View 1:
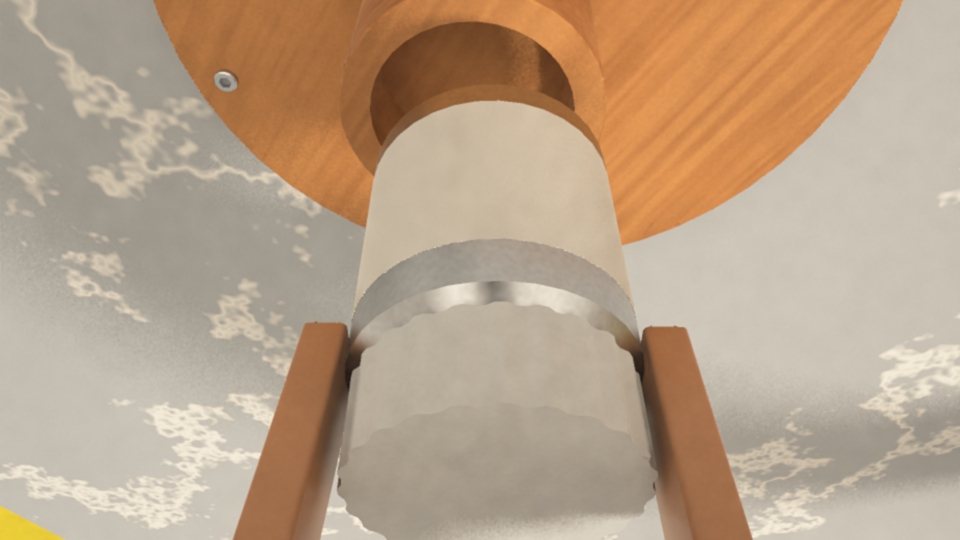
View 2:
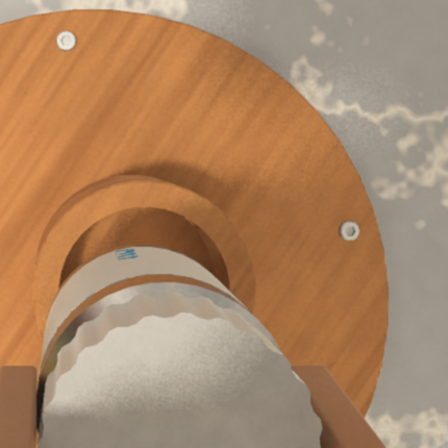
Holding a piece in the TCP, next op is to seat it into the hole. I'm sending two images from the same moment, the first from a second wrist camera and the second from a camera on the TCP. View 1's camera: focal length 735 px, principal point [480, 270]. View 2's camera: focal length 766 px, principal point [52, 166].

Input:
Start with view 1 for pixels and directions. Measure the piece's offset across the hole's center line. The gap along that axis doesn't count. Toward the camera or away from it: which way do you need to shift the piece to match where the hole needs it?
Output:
Away

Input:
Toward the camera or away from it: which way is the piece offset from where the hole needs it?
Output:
Toward

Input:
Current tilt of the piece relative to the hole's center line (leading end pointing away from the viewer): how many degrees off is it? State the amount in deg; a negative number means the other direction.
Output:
0

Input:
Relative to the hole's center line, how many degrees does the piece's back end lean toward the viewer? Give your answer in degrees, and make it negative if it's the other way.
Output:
0

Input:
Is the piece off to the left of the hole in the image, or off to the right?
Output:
It's off to the right.

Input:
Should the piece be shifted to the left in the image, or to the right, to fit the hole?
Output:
It should be shifted to the left.

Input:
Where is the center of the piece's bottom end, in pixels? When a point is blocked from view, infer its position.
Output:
[490, 176]

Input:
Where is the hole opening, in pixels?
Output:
[472, 117]

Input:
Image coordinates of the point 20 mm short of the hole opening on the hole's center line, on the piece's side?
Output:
[468, 188]

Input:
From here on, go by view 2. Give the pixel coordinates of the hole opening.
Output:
[144, 292]

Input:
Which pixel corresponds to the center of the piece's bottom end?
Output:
[139, 336]

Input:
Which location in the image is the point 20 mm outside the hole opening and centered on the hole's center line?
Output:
[157, 313]

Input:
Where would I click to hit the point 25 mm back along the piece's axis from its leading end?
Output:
[154, 378]

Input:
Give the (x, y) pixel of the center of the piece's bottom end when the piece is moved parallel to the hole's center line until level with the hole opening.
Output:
[128, 310]

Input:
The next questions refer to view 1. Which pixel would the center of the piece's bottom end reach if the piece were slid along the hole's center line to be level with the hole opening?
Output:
[491, 98]

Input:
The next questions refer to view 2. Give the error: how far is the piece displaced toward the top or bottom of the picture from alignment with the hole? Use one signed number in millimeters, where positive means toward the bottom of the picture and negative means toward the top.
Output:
+3.8 mm

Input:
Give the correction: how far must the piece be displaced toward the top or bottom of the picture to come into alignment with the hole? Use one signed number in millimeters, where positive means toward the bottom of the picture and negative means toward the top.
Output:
-3.8 mm
